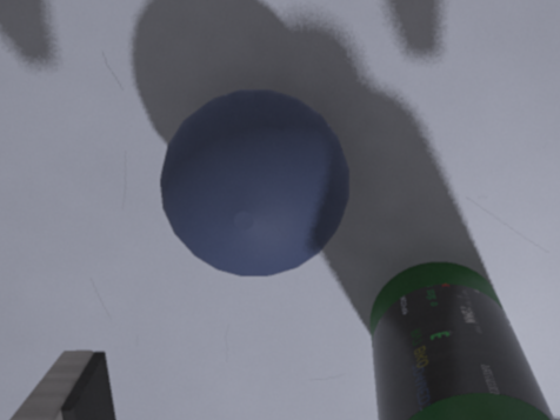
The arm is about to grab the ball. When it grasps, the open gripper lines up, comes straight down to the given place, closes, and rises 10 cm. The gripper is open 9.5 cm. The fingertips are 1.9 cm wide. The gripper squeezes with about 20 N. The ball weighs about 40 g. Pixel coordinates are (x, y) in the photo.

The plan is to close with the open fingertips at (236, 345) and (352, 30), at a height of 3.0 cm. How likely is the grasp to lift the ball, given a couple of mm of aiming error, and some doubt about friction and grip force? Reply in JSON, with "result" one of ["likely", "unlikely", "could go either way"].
{"result": "likely"}
